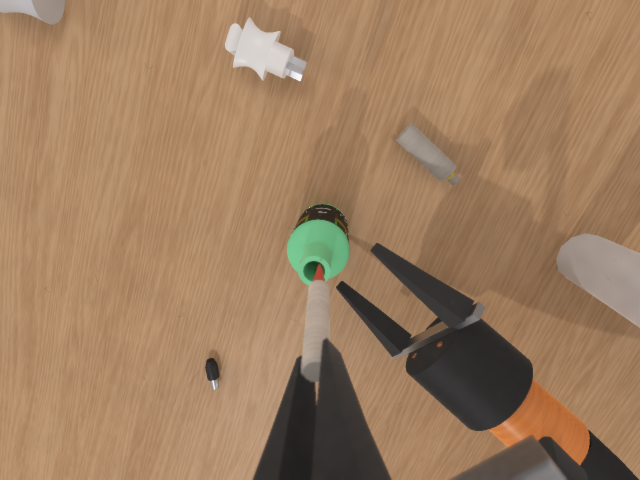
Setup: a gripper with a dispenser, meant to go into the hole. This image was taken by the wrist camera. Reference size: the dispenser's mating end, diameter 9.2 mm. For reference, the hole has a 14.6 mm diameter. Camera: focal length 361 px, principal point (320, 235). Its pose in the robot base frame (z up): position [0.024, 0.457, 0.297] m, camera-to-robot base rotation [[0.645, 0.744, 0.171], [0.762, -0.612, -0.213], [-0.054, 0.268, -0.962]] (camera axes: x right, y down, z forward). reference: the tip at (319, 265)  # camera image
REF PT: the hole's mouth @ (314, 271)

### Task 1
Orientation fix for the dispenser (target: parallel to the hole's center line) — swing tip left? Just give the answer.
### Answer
No
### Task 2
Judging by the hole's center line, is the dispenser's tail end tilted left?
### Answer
No
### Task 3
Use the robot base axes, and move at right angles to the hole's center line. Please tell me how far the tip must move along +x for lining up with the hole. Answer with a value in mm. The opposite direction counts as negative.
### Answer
1.4
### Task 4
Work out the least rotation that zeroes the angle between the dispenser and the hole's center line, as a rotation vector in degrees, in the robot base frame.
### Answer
[-1, -5, 0]
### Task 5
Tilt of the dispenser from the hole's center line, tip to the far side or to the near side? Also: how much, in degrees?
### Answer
Near side, 4°
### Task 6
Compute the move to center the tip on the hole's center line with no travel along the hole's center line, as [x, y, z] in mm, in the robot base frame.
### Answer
[1.4, -6.2, 0.0]
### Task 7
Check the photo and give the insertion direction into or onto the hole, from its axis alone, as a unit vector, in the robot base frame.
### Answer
[0.00, 0.00, -1.00]
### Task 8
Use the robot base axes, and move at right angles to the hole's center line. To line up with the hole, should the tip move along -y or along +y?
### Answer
-y
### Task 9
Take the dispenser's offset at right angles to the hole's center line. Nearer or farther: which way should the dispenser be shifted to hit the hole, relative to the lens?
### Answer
Farther
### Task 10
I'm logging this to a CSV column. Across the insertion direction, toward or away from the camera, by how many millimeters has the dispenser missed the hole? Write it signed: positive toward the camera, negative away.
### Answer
5.7
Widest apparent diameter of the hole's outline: 22 px
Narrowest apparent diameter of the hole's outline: 20 px
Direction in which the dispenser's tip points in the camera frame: [0.01, -0.34, 0.94]
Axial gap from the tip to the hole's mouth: 2.7 mm
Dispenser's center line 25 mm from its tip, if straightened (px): (317, 280)
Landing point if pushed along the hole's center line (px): (319, 264)
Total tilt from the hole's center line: 5°
